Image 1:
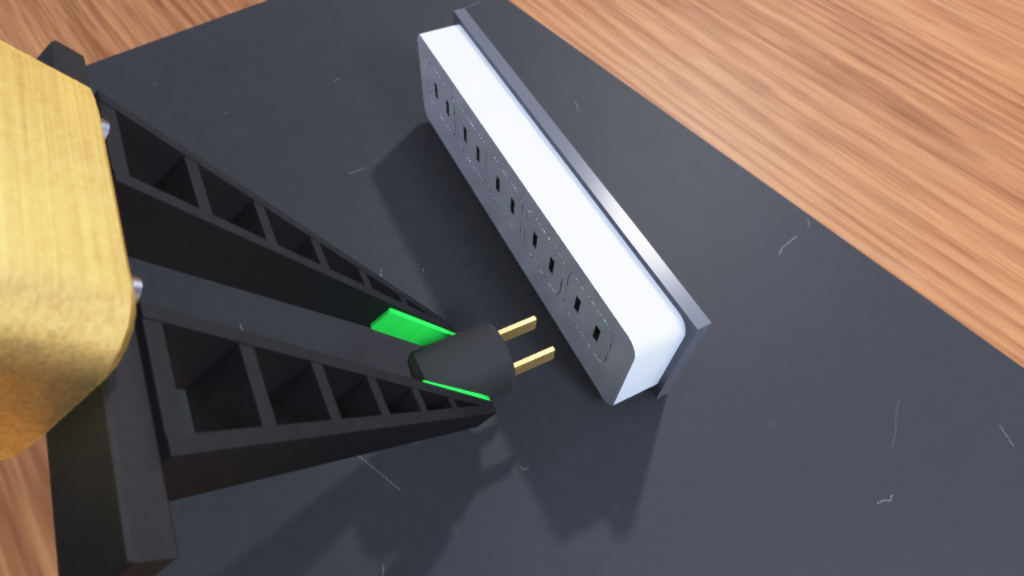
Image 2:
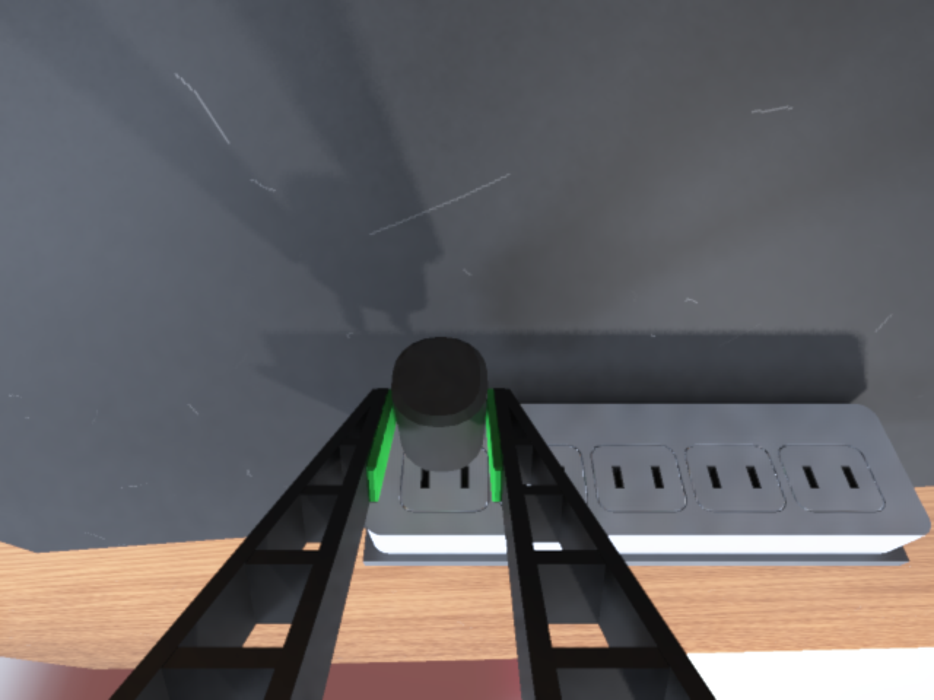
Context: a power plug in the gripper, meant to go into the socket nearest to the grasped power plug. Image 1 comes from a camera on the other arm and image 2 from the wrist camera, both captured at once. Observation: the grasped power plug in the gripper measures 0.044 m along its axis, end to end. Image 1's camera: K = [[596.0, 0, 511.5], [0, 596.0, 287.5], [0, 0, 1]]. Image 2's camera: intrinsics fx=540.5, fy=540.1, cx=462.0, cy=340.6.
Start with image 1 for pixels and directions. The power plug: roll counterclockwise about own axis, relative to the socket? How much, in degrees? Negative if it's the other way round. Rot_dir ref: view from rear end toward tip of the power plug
0.0
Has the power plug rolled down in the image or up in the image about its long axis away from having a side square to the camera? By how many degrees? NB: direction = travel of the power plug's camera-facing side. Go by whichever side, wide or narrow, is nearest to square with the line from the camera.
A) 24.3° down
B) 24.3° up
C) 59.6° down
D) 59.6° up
B
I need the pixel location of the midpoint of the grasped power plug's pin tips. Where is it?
(544, 337)
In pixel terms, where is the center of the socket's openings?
(586, 318)
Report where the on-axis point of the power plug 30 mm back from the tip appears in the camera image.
(461, 372)
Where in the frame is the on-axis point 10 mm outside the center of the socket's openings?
(561, 329)
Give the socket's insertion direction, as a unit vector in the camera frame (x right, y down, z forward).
[0.89, -0.36, 0.28]
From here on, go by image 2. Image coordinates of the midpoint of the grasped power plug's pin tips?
(443, 455)
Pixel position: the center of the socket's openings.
(445, 477)
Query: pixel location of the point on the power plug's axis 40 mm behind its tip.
(440, 385)
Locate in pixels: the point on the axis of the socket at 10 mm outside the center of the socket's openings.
(444, 464)
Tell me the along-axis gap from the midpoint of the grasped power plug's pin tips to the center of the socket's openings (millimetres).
16 mm
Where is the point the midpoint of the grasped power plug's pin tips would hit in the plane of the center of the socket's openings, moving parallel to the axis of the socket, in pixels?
(445, 476)
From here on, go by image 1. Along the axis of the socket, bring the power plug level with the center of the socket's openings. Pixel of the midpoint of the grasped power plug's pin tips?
(586, 318)
